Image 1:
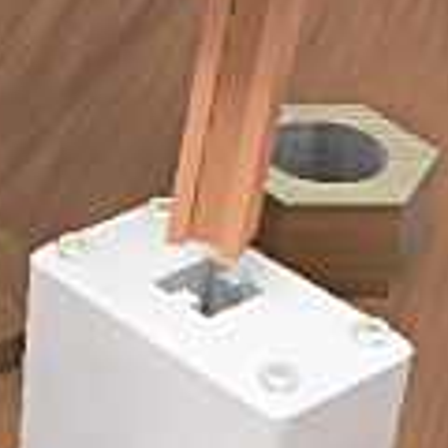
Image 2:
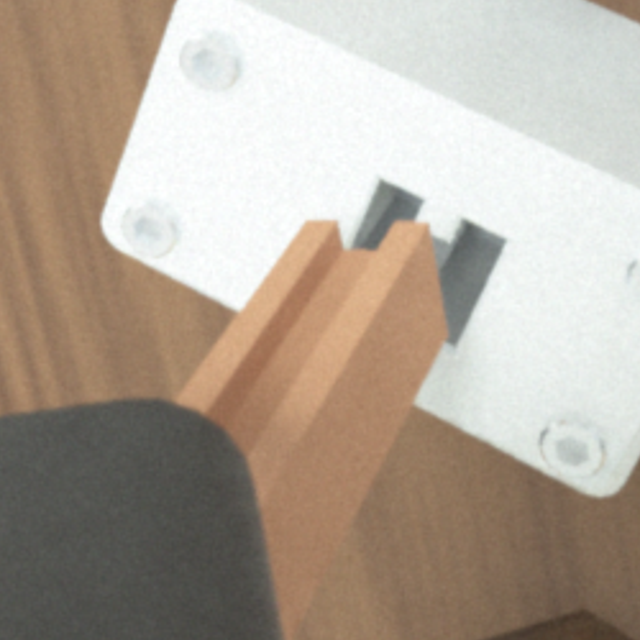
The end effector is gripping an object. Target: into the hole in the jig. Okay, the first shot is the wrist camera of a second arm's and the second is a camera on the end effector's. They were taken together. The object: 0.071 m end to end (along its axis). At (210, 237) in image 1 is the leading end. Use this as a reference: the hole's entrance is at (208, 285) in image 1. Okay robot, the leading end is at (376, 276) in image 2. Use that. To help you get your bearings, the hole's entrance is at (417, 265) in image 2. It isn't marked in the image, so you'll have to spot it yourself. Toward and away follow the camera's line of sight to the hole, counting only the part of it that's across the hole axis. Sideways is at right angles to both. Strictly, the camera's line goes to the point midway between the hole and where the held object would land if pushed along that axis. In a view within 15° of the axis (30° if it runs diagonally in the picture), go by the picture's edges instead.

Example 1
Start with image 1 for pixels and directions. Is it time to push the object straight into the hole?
Not yet. Tilt the object's rear end 4° to the left and 4° nearer to the camera, pivoting on its leading end. Roll it 29° clockwise, as seen from its rear end. Move the object 0.6 mm to the right and 3.8 mm further from the camera. Then slide it straight in.
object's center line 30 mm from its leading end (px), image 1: (249, 40)
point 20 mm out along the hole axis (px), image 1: (223, 165)
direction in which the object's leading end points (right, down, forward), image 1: [-0.12, 0.81, 0.57]
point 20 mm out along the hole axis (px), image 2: (353, 373)
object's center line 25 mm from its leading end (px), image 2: (269, 451)
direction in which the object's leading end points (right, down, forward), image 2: [0.44, -0.39, 0.81]
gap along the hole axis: 10.3 mm
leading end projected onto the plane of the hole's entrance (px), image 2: (408, 226)
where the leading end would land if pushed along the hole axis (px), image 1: (202, 298)
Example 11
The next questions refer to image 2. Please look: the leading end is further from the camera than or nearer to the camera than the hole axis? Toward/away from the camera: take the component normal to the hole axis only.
nearer
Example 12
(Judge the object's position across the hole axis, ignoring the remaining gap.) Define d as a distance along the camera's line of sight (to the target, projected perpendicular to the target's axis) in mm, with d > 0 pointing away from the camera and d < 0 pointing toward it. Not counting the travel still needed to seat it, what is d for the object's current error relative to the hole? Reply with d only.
-3.0
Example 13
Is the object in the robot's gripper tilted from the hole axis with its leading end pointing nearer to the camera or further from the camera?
nearer
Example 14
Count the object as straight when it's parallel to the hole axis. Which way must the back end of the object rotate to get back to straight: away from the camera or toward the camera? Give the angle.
Toward the camera, 5°
